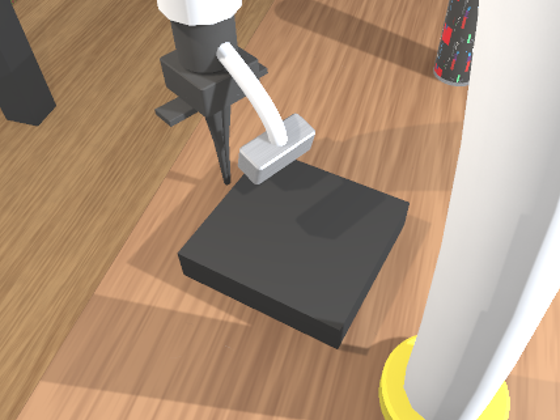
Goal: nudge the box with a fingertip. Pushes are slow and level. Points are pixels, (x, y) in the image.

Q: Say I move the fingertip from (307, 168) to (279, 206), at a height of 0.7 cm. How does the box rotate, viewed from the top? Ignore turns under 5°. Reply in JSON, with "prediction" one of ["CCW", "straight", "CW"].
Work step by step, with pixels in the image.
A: In the image, it goes mostly down.
The center of mass is at (297, 238). Projected to the push's height, it's at (297, 244).
The push's line passes left of the center of mass.
Pushing down, left of the center of mass, turns it counterclockwise.
Answer: {"prediction": "CCW"}
